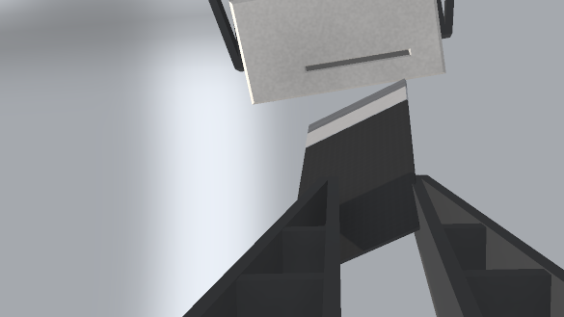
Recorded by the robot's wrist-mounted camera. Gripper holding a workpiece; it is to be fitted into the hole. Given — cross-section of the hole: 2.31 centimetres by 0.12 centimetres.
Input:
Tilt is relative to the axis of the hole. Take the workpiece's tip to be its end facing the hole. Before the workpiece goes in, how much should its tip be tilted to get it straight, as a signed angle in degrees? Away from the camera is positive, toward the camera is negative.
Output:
+4°
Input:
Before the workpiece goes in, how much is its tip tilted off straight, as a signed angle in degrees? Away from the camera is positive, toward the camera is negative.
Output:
-4°
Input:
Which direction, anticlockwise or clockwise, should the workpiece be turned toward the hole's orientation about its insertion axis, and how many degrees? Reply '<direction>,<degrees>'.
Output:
clockwise,19
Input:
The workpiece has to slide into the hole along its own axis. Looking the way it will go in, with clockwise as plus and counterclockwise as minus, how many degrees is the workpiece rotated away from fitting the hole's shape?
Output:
-19°
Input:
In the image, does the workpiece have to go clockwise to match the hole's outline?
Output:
Yes.
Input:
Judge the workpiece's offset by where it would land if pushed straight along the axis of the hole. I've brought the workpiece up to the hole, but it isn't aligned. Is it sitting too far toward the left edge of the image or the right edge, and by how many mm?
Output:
The left edge, 1 mm
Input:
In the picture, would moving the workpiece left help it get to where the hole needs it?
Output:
No
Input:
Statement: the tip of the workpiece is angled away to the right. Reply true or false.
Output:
true
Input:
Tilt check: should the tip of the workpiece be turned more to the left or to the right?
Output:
left
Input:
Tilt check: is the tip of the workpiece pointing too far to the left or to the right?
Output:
right
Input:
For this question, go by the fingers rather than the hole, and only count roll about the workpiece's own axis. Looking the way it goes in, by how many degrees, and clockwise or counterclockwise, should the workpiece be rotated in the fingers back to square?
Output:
It should be rotated 28° clockwise back to square.
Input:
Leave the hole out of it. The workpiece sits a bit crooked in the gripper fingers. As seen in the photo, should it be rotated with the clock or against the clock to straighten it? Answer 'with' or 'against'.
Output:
with
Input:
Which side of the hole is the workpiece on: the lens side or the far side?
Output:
the far side
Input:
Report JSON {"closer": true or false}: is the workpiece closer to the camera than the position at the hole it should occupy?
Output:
{"closer": false}
